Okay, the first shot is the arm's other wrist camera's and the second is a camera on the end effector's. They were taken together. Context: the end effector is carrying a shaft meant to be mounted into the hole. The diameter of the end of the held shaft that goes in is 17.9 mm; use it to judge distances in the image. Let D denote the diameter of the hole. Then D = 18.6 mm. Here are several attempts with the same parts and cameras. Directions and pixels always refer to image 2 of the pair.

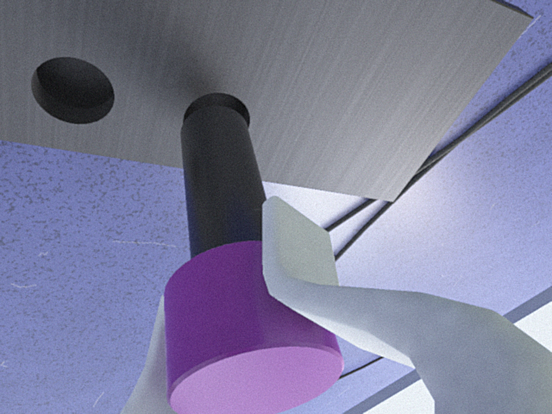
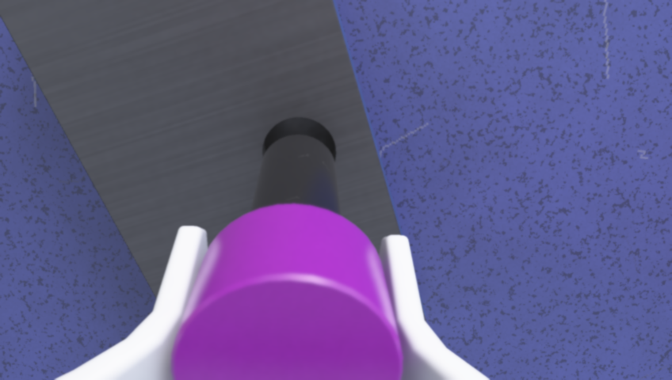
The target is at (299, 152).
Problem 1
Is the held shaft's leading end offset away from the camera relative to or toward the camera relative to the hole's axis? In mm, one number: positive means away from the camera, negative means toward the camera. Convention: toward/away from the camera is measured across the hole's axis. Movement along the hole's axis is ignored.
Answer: 1.8

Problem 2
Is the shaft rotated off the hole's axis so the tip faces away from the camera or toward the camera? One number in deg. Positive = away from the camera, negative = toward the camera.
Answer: 0
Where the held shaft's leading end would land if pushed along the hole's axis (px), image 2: (298, 159)

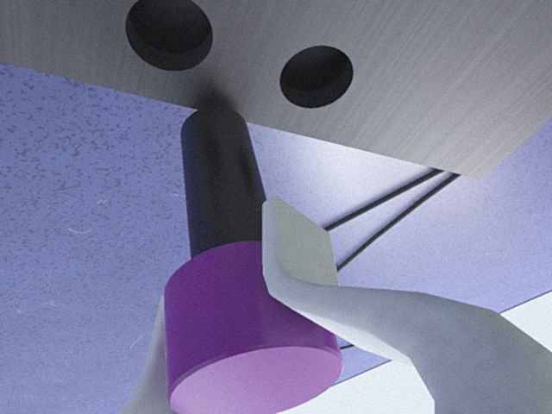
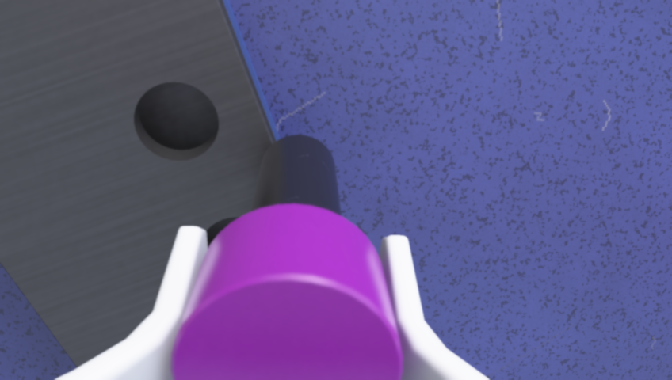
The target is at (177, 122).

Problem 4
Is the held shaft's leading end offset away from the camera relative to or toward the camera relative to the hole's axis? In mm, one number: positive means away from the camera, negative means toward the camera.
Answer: 11.9

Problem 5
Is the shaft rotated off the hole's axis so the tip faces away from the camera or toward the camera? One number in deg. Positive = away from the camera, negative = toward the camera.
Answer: 0
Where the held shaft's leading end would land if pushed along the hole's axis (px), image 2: (296, 164)

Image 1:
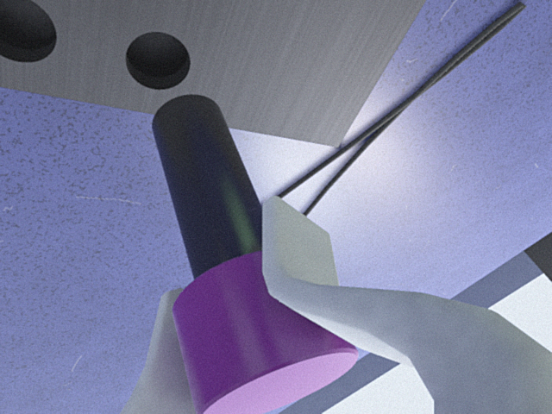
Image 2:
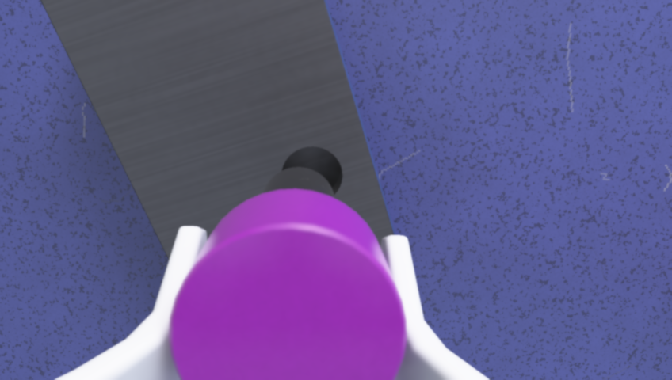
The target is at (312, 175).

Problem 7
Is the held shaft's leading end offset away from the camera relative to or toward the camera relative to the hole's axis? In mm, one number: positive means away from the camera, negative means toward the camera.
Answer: -4.2

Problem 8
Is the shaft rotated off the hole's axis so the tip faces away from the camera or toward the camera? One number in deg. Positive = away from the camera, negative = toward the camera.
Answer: 9
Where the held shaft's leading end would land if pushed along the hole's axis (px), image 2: (300, 162)
